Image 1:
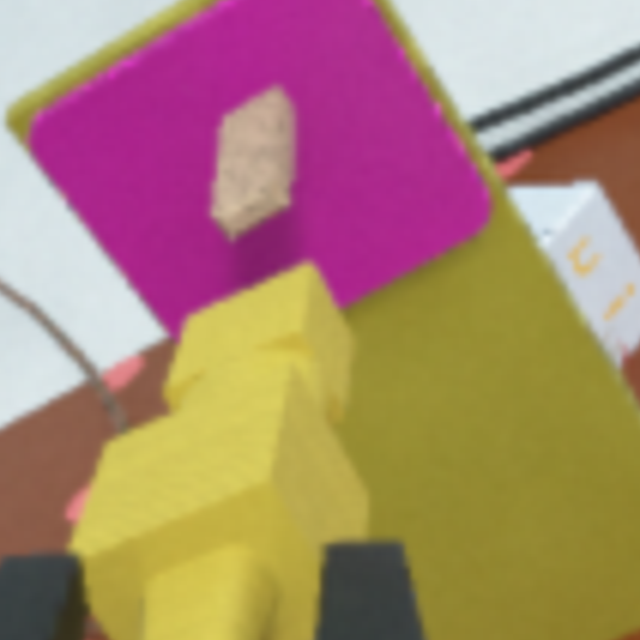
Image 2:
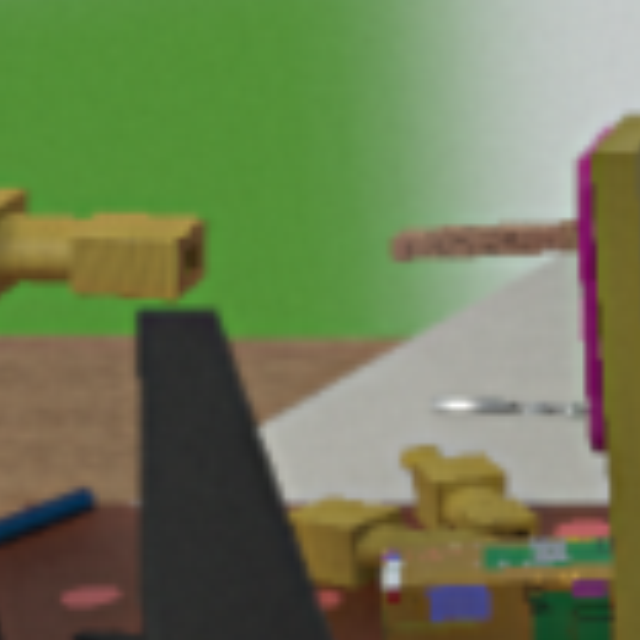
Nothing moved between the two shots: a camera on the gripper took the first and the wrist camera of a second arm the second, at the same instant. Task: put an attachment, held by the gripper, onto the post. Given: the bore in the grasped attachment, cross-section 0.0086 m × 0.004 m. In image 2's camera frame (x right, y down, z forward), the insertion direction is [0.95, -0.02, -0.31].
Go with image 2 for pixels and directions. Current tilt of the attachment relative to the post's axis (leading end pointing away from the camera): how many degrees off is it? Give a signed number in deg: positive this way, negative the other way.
1
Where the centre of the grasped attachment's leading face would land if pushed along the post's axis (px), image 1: [277, 199]
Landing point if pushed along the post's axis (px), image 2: [389, 249]

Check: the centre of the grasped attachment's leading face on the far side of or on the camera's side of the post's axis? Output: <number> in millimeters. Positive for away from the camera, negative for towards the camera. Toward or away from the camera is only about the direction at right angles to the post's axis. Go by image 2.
-3.4

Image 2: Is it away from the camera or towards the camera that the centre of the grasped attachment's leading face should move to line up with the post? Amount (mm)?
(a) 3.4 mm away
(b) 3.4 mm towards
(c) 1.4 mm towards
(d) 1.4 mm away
a

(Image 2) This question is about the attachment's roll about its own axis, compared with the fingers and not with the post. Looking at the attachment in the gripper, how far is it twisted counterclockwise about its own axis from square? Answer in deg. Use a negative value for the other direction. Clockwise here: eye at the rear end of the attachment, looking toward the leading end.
23
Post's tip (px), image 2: [394, 245]
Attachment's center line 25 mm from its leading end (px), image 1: [244, 446]
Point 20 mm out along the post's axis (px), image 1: [244, 300]
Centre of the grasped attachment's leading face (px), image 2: [192, 259]
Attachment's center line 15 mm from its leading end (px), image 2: [96, 252]

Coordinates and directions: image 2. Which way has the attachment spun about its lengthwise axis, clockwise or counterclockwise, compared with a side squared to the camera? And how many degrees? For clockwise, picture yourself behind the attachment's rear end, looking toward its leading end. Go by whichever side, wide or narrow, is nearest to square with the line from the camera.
Unclear from this view: probably between 23° clockwise and 8° counterclockwise. A closer look or another angle would help.
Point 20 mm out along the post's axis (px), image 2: [260, 251]
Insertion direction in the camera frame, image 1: [-0.06, -0.60, 0.79]
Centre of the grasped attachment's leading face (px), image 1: [271, 330]
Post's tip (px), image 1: [251, 213]

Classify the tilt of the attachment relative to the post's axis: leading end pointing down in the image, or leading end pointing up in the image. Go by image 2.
Down

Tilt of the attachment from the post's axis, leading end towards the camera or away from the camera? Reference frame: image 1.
Away
